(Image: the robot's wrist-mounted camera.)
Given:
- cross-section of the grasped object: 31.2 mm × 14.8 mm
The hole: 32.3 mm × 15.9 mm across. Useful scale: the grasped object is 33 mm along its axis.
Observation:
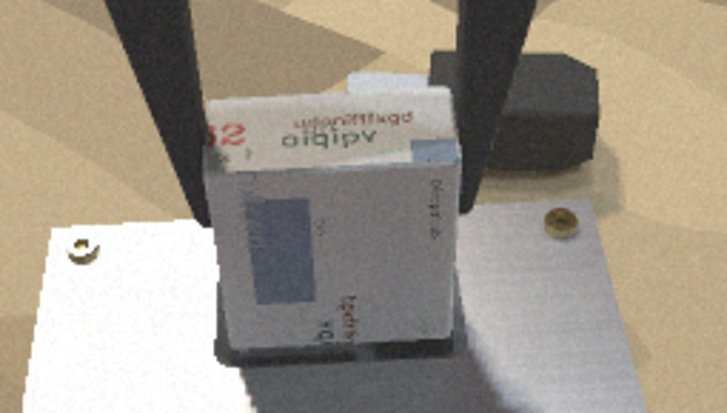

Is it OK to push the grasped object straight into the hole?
Yes. It's lined up and straight, so slide it straight in.
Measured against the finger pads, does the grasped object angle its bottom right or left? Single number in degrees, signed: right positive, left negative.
0
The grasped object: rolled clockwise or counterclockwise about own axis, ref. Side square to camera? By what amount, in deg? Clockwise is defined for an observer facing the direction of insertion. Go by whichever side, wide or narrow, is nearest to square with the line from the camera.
0 deg
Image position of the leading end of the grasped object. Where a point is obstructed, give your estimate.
(338, 306)
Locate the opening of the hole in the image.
(338, 311)
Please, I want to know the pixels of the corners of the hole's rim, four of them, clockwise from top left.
(229, 276), (443, 265), (455, 347), (227, 359)
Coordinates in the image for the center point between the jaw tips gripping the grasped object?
(333, 210)
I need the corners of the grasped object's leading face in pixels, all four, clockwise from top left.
(235, 276), (438, 265), (447, 337), (233, 348)
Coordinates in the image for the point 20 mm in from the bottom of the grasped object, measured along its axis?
(333, 206)
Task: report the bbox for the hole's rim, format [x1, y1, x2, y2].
[227, 265, 455, 359]
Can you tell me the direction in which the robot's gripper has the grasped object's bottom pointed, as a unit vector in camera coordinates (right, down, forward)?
[0.06, 0.66, 0.75]
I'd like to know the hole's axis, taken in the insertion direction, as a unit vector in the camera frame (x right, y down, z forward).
[0.06, 0.66, 0.75]
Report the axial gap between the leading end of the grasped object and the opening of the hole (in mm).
1
